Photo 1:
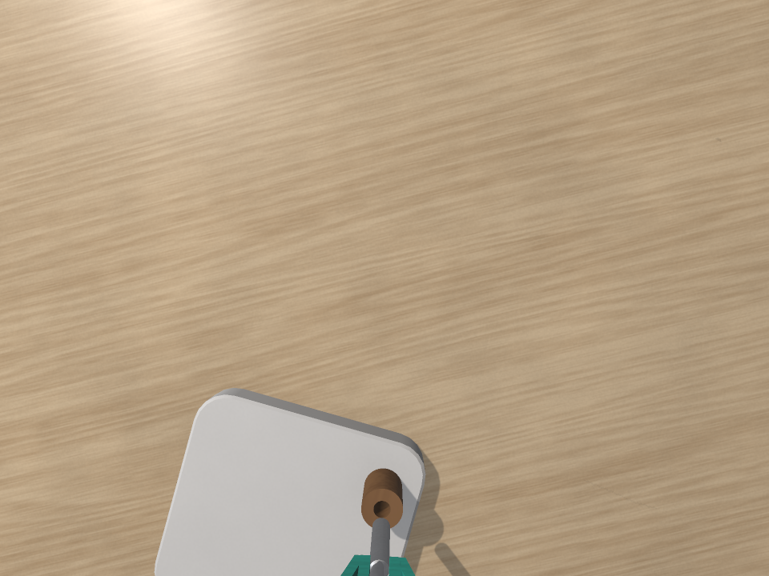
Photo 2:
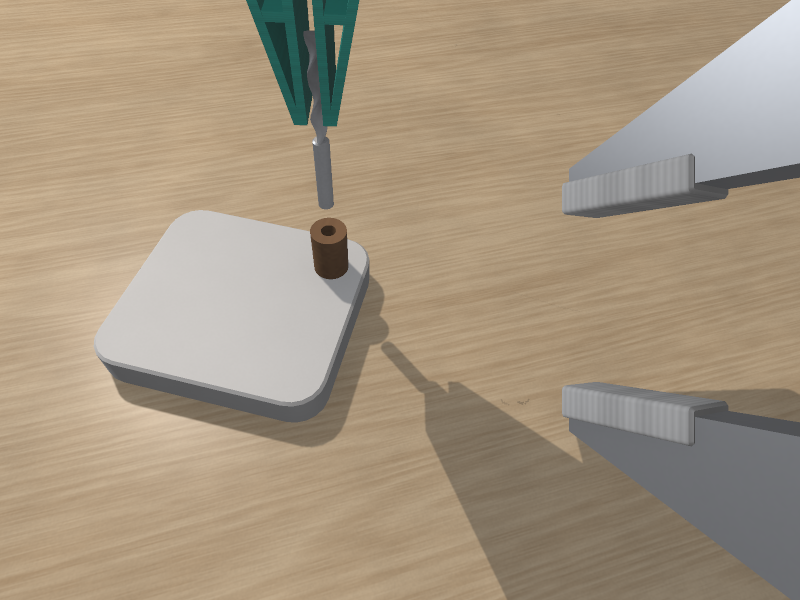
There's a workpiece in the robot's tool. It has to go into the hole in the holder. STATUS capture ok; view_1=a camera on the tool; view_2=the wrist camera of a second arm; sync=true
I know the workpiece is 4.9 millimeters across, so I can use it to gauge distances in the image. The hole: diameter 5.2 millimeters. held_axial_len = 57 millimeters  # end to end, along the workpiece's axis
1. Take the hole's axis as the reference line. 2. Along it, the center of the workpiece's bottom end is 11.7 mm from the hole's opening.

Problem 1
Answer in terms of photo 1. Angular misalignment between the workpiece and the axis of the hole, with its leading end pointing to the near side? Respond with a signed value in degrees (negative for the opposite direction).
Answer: 0
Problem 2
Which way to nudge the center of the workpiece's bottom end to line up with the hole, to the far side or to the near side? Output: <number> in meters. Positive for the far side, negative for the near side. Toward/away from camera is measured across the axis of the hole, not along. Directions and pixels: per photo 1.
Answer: 0.0000
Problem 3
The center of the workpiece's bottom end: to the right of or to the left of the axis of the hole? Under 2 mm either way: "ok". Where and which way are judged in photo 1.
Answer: ok
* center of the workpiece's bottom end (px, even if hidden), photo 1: (381, 525)
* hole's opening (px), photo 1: (382, 509)
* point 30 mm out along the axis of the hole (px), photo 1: (379, 556)
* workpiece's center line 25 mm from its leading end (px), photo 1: (379, 569)
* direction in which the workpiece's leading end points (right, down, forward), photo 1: [0.03, -0.03, 1.00]
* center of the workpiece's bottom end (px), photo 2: (326, 205)
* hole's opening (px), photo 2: (328, 230)
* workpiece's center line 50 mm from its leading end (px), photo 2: (314, 59)
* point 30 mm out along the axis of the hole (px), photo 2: (322, 160)
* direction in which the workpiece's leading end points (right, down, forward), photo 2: [-0.04, 0.60, 0.80]
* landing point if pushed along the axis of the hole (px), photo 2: (328, 230)
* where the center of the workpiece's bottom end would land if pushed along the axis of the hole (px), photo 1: (382, 509)
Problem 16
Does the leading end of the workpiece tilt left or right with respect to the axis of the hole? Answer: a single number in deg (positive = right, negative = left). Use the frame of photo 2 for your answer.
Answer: 0
